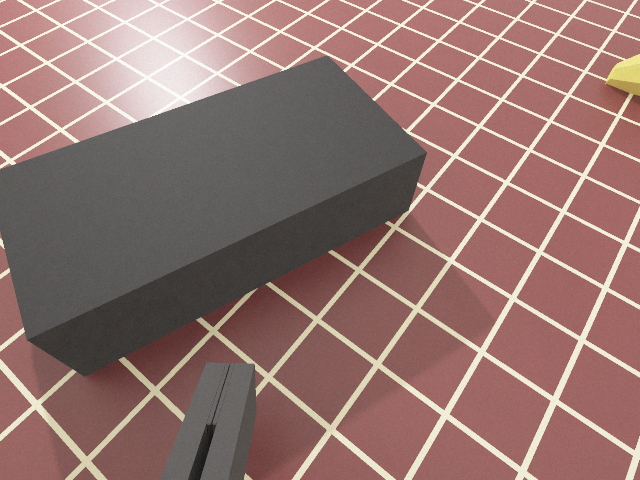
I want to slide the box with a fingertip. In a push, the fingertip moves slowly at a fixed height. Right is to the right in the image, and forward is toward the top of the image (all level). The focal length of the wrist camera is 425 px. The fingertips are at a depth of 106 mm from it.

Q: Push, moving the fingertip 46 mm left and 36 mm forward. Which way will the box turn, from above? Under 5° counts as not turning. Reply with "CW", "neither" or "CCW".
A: CW
